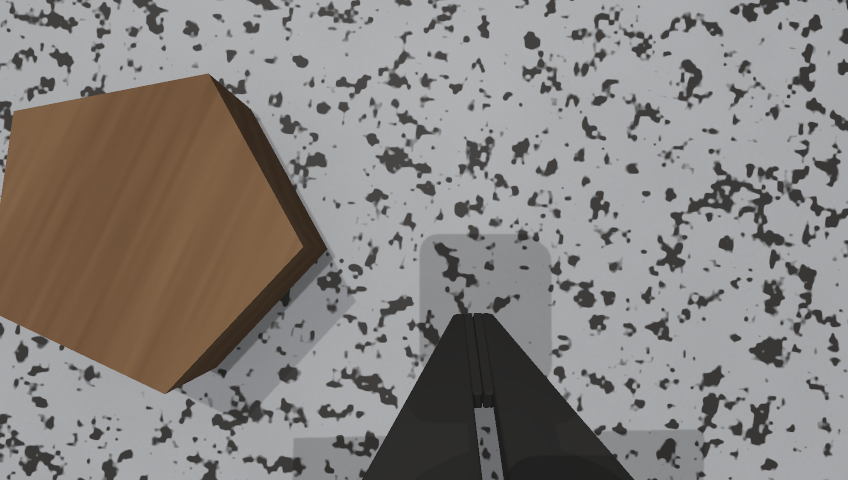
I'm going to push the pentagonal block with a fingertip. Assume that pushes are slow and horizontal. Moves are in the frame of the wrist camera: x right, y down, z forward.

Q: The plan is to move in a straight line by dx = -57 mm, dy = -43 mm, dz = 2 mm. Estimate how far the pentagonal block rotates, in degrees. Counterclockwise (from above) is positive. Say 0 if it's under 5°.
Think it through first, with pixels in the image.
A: The push goes from [472, 319] to [223, 129].
In the image, it goes mostly left.
The center of mass is at [166, 229]. Projected to the push's height, it's at [153, 228].
The push's line passes above the center of mass.
Pushing left, above the center of mass, turns it counterclockwise.
Answer: 32
